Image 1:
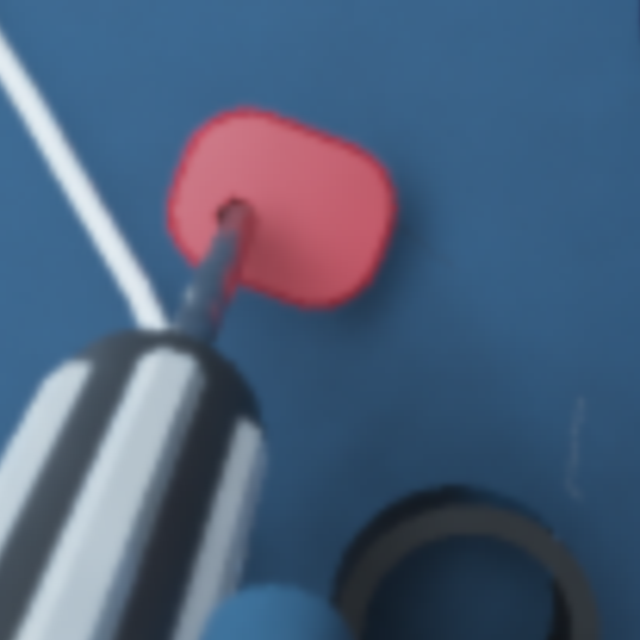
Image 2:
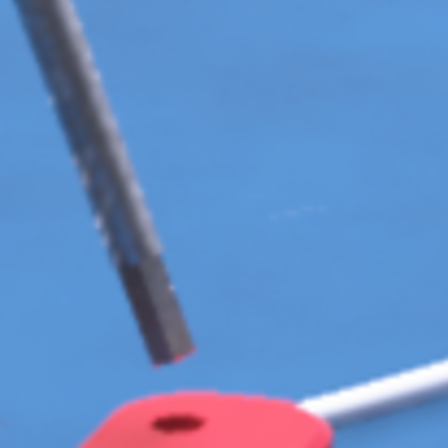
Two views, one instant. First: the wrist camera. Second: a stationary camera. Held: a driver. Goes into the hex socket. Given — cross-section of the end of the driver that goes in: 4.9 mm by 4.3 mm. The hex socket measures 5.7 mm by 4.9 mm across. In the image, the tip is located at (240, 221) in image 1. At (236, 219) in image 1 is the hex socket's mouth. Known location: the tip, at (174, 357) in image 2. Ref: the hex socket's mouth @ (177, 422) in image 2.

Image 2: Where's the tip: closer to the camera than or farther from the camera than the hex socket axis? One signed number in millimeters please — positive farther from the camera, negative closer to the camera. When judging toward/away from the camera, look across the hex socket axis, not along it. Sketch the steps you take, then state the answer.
Tip at (174, 357), hex socket at (177, 422)
Gap along the axis ≈ 6.8 mm
Pushed straight in, it lands at (175, 425)
Its miss has a component of 2.4 px closer to the camera
Scale that way ≈ 3.78 px/mm
Offset = 2.4 / 3.78 = 0.6 mm
=> -0.6

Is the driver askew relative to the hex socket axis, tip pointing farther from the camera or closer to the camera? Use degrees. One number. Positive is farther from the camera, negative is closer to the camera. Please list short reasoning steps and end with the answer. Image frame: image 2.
If it were straight, the driver would be seen about 70° from end-on
It's seen about 77° from end-on
Its rear end leans 77 - 70 = 7° farther from the camera, so its tip points closer to the camera
=> -7

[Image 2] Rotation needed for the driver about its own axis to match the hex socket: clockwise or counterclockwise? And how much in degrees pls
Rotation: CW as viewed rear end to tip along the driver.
Unclear from this view: probably between 36 degrees clockwise and 2 degrees counterclockwise. A closer look or another angle would help.

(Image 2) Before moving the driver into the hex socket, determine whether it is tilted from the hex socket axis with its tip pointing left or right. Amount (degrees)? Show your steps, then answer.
Tip at (174, 357)
30 mm back along its center line: (62, 55)
If it were straight, that would be at (167, 41)
The difference has a component of 105.8 px left
At about 11.11 px/mm, that's 105.8 / 11.11 = 9.5 mm
Its rear end leans asin(9.5 / 30) = 18° that way, so its tip points right
=> Right, 18 degrees
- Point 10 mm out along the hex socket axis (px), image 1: (234, 219)
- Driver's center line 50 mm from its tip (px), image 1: (173, 384)
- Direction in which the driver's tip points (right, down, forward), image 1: [-0.02, -0.41, 0.91]
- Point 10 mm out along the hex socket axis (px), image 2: (175, 321)
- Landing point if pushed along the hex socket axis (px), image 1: (241, 221)

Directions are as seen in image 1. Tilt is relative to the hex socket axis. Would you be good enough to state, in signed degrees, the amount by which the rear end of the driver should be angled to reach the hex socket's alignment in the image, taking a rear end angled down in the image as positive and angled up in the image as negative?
-18°

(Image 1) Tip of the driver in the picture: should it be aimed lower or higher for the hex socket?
lower
